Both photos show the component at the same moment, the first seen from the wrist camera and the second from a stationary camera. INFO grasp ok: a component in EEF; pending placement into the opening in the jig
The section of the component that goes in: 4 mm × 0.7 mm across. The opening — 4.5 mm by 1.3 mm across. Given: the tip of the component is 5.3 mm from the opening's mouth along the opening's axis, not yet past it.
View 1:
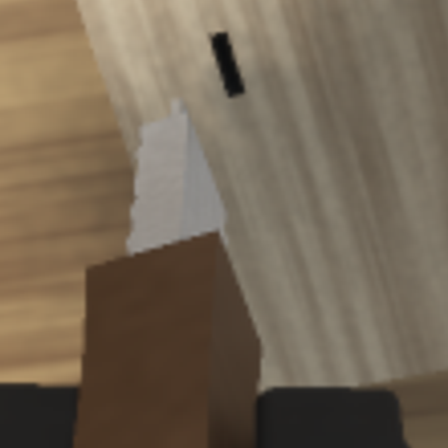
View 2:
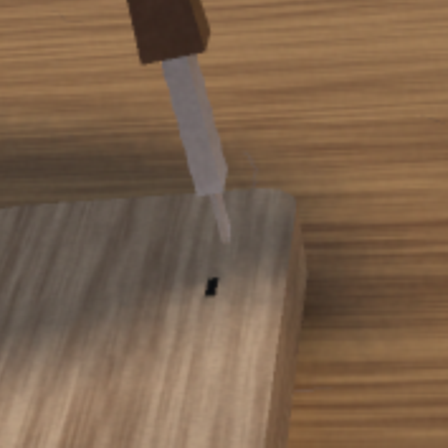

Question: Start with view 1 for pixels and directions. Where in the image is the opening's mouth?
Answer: (227, 64)
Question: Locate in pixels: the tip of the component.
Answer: (186, 125)
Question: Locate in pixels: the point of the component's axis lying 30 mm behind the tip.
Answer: (170, 387)
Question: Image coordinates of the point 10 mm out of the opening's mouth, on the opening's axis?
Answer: (205, 126)
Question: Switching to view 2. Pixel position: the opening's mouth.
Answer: (211, 287)
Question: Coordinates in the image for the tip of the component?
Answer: (226, 236)
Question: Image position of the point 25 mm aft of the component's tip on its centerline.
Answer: (170, 25)
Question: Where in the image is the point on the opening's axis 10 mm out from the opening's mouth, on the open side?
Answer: (198, 204)
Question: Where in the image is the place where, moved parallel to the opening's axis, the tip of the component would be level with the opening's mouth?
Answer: (233, 280)
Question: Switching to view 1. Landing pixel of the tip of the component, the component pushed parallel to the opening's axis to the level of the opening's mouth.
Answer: (198, 92)
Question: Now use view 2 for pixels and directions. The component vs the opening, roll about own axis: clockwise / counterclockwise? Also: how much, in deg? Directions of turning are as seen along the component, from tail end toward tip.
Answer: Counterclockwise, 2°
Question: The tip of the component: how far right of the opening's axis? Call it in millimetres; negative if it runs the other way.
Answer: +2.6
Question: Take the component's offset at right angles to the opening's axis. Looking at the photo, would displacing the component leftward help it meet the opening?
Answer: Yes
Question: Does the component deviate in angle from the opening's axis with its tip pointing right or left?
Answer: Right
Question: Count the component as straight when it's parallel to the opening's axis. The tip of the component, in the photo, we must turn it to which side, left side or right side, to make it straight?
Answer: left
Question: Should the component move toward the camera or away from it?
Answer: toward
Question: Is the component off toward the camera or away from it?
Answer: away
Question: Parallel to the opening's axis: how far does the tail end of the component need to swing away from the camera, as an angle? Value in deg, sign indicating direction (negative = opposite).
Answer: -4
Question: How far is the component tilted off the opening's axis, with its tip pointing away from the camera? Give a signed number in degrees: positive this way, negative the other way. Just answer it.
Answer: -4
